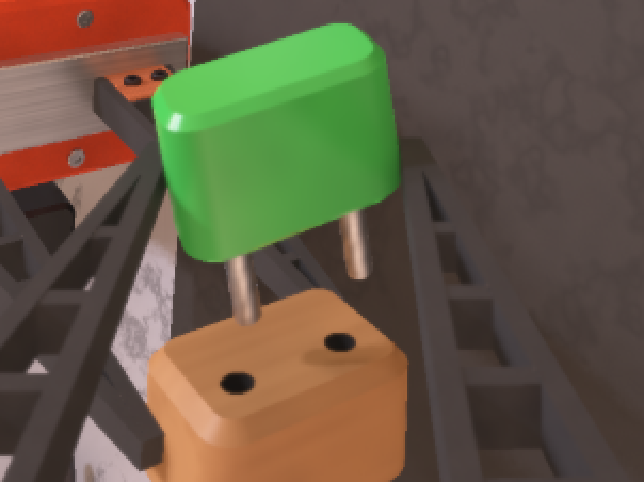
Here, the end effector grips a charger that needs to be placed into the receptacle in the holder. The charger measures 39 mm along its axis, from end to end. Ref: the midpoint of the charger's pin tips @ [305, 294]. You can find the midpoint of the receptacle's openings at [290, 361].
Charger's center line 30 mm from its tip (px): [277, 122]
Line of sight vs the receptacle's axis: 58°
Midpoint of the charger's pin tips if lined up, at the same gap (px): [292, 302]
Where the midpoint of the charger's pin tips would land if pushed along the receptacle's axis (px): [303, 353]

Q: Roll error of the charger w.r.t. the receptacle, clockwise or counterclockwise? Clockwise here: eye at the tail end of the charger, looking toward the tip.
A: Clockwise

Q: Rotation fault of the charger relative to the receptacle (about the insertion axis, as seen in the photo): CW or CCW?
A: CW

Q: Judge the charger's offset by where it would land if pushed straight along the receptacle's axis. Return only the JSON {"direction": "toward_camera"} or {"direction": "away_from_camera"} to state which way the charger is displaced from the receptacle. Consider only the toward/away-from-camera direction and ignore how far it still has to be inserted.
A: {"direction": "away_from_camera"}

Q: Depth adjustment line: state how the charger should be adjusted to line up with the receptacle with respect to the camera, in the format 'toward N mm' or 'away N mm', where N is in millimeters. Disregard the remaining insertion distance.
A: toward 2.1 mm

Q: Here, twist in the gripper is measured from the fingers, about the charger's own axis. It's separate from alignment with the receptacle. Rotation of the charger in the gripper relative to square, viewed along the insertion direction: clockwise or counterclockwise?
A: Counterclockwise

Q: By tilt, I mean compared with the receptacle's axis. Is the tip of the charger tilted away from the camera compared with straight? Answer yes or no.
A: yes

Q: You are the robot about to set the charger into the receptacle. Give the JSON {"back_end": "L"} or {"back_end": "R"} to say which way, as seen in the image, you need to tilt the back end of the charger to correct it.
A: {"back_end": "R"}

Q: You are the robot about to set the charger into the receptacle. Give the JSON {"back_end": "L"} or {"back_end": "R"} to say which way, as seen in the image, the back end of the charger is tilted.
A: {"back_end": "L"}

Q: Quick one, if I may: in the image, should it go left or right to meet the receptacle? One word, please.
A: left

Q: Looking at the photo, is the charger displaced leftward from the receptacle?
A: No

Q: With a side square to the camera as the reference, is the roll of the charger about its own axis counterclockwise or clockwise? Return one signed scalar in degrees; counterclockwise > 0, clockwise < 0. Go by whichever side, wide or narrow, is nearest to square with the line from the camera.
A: +13
